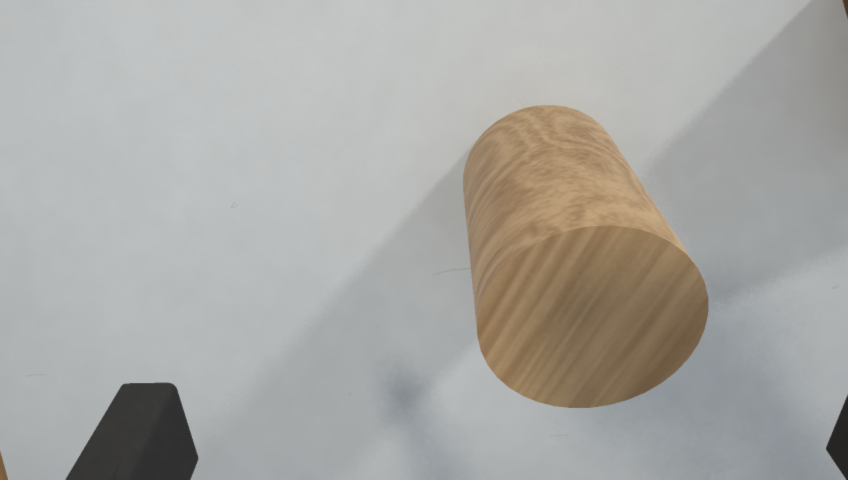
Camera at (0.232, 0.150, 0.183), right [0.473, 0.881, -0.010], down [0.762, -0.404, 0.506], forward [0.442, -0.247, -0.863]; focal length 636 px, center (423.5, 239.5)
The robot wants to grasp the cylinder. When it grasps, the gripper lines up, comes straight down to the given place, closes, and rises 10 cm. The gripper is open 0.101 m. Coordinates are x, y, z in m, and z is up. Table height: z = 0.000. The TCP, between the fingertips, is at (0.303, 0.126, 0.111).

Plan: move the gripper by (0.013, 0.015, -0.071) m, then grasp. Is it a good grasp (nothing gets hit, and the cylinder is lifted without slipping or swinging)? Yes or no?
Yes

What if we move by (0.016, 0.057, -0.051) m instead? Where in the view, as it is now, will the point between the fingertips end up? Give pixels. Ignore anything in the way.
(758, 197)

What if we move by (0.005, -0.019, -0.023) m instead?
(419, 379)
